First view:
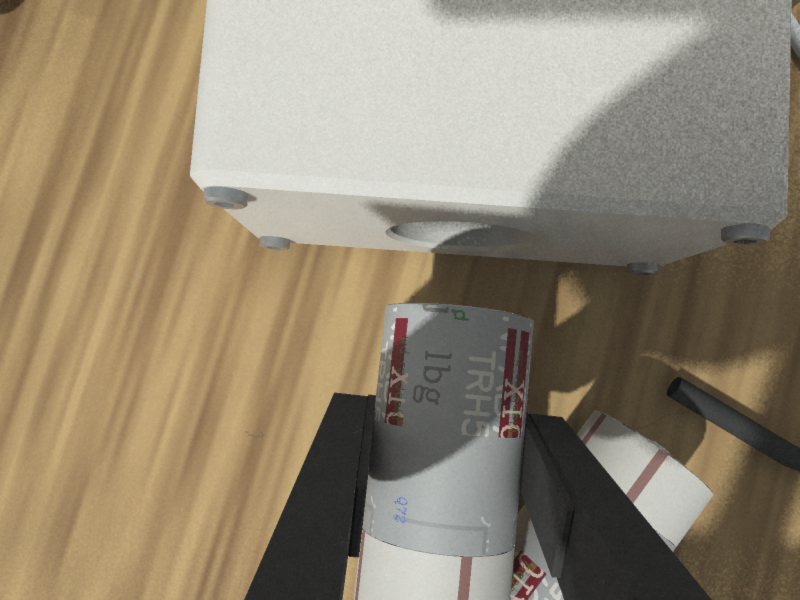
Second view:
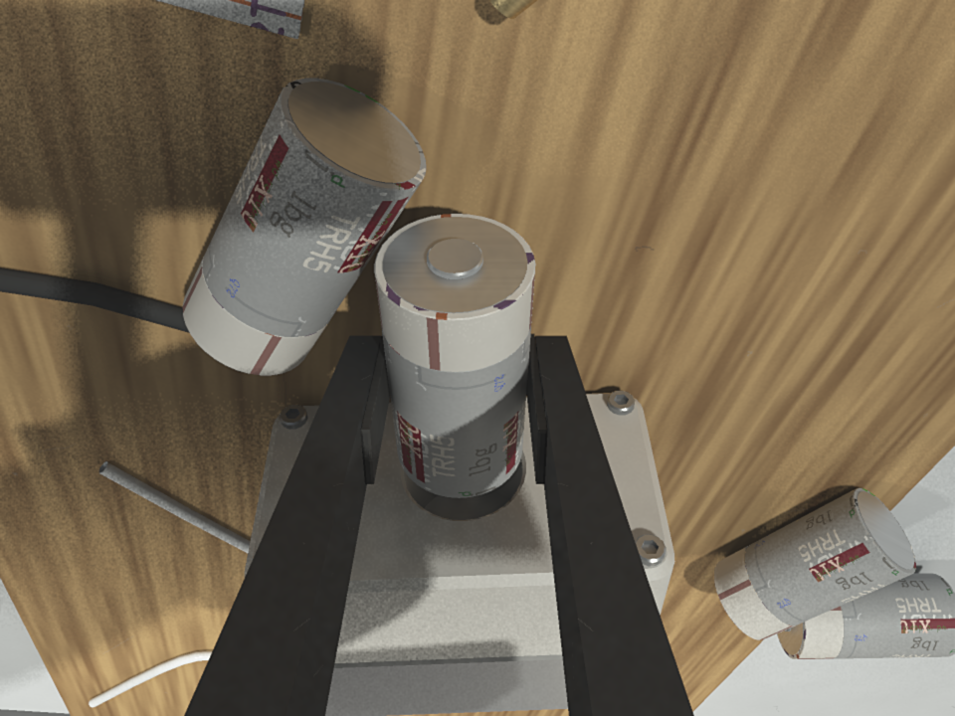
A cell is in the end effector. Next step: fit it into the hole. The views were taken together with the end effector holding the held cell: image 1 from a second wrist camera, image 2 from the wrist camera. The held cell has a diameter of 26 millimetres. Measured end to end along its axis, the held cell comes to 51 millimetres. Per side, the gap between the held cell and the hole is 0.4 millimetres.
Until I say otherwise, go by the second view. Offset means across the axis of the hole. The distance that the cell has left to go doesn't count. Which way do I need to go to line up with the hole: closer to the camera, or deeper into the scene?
Deeper into the scene.
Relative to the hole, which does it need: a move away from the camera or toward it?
away
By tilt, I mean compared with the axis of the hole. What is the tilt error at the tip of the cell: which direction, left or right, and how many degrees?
Left, 2°
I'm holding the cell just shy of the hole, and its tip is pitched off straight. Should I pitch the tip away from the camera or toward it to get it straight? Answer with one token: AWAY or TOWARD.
TOWARD
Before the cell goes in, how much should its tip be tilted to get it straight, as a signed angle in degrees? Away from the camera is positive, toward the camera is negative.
-2°
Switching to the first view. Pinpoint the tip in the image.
(459, 312)
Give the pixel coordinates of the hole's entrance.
(461, 237)
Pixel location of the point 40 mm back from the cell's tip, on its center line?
(436, 546)
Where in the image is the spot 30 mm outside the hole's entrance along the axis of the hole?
(451, 400)
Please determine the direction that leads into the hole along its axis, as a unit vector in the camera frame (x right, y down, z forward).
[0.07, -0.99, 0.08]
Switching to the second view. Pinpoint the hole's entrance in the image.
(463, 466)
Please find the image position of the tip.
(460, 445)
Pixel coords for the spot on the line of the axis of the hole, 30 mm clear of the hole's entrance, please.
(455, 376)
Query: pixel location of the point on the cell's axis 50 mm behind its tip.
(455, 261)
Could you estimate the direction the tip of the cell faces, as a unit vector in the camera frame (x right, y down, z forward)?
[0.00, 0.67, 0.74]
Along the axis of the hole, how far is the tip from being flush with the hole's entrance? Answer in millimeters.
14.3 mm
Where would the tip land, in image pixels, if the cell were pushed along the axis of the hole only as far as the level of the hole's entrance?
(463, 485)
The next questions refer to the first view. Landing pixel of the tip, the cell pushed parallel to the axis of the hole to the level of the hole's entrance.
(464, 232)
